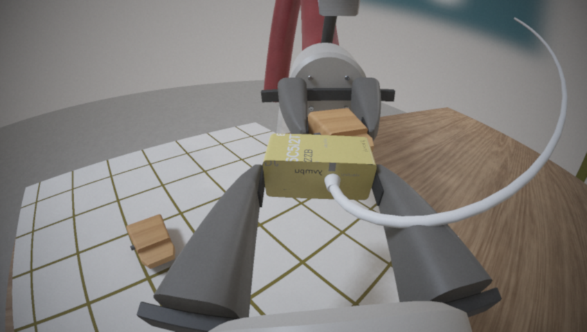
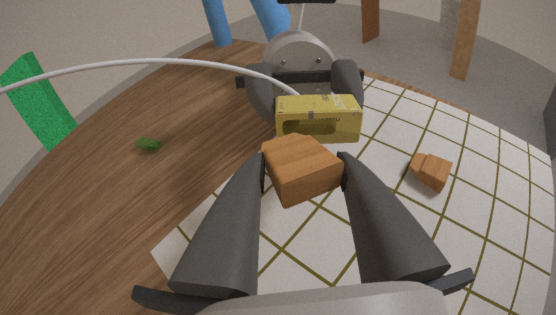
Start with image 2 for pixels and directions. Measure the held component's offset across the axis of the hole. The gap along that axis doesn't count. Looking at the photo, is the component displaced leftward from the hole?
Yes
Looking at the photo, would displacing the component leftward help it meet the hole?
No
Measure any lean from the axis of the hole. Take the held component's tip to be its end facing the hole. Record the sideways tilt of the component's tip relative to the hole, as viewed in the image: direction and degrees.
Left, 24°
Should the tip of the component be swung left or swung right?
It should be swung right.
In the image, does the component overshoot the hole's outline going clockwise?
No.
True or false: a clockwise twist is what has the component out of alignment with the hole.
False
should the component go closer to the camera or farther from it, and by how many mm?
closer to the camera, 3.7 mm
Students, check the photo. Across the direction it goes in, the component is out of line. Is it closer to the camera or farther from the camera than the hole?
Farther
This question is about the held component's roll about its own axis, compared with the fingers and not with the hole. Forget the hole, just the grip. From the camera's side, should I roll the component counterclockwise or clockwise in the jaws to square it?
clockwise
